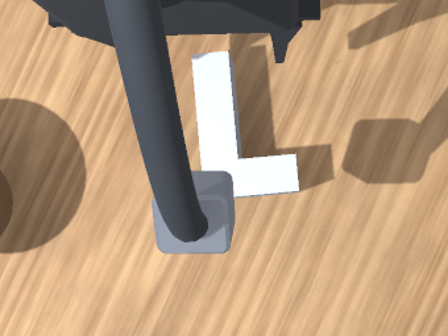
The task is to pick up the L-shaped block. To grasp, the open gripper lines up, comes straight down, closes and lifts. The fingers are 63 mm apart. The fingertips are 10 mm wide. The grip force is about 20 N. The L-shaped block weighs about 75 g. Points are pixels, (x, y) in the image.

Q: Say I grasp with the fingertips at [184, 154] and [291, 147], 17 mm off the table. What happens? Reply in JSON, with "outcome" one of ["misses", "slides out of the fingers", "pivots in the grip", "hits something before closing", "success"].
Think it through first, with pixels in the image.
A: Way in: clear.
The fingers overlap it by 17 mm from their tips.
Width at the pads: 20 mm
Once gripped, the pads press on it head-on.
Weight: about 75 g
Center of mass: [233, 142], 10 mm horizontally from the middle of where it's gripped
The pads can hold that.
Answer: {"outcome": "success"}
